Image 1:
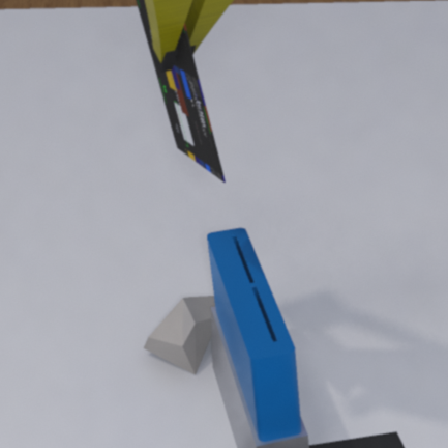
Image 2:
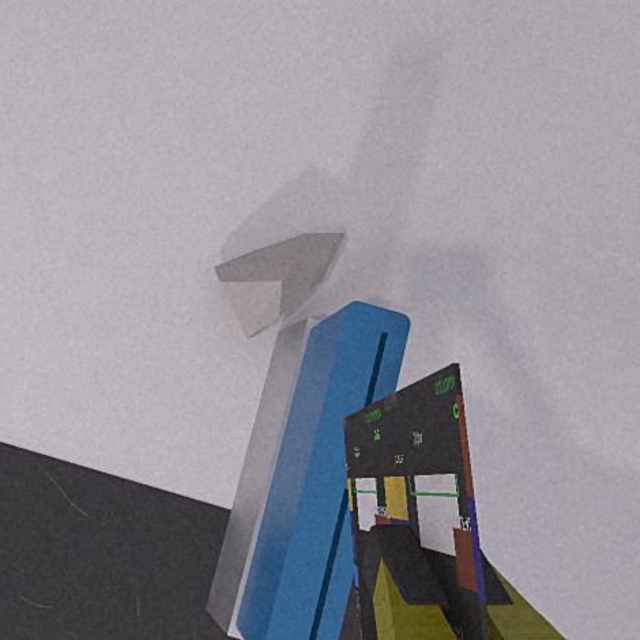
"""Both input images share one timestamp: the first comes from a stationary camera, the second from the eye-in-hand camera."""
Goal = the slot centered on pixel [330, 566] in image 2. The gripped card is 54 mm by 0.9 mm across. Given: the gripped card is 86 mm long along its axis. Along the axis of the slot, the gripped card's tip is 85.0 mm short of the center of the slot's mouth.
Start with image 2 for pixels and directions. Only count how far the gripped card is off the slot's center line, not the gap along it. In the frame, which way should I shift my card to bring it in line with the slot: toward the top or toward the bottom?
bottom
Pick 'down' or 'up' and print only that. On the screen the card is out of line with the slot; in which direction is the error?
up
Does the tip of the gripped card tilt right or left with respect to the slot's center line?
right
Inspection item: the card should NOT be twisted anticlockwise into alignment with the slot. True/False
True
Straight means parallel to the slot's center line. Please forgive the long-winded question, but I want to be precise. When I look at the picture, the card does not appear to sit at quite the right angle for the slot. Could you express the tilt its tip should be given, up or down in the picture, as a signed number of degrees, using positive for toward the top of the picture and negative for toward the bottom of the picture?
+2°
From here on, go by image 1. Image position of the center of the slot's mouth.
[264, 312]
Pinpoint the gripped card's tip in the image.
[200, 164]
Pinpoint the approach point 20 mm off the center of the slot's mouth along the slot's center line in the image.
[261, 281]
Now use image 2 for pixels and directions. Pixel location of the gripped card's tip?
[353, 530]
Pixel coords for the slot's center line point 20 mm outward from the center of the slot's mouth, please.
[347, 575]
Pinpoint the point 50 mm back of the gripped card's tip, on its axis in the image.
[406, 546]
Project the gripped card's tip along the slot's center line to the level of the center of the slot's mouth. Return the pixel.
[278, 505]
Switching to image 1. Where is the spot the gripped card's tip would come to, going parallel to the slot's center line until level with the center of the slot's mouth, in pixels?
[218, 305]
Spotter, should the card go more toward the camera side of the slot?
Yes
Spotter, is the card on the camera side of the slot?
No
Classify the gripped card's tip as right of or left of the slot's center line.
left
